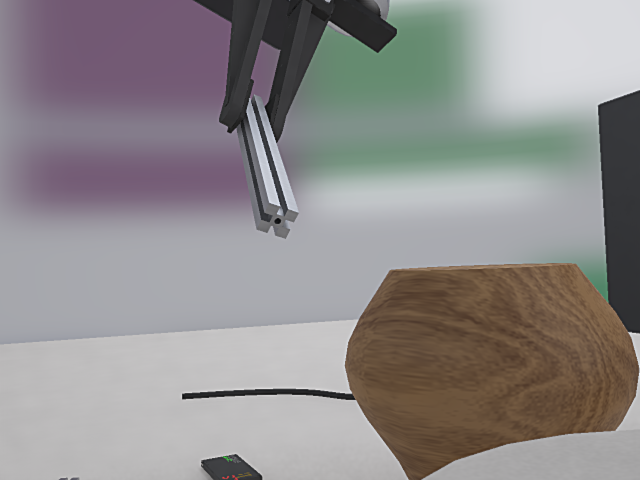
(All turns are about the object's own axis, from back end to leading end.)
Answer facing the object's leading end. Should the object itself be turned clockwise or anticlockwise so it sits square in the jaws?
clockwise
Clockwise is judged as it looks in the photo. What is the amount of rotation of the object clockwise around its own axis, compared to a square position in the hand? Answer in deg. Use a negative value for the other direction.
-7.8
